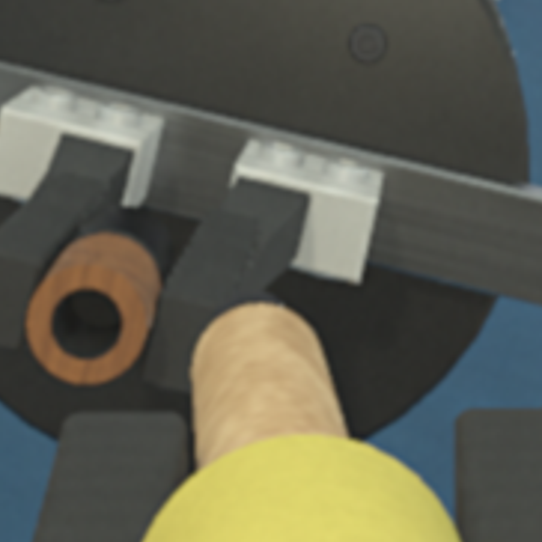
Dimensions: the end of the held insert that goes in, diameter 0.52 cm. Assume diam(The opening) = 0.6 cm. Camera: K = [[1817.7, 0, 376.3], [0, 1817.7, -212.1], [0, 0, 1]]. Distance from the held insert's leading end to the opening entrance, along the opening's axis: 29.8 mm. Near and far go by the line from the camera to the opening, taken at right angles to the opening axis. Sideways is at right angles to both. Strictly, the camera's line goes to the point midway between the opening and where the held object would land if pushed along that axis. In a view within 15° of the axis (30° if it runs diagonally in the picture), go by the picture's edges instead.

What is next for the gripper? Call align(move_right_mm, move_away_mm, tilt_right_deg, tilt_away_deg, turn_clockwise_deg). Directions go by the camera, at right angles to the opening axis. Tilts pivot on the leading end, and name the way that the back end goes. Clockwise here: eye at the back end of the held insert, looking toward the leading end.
align(-11.4, 13.5, -6, 3, 0)
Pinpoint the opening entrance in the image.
[86, 324]
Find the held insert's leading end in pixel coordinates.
[250, 327]
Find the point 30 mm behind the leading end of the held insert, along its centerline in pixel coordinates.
[279, 489]
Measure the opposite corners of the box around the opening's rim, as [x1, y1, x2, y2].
[51, 288, 122, 359]
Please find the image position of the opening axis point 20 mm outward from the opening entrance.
[44, 404]
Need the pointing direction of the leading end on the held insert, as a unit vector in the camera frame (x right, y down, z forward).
[-0.12, 0.02, 0.99]
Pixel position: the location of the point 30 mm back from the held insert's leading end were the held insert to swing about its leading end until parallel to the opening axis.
[212, 500]
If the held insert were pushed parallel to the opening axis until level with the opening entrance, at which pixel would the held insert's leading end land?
[273, 223]
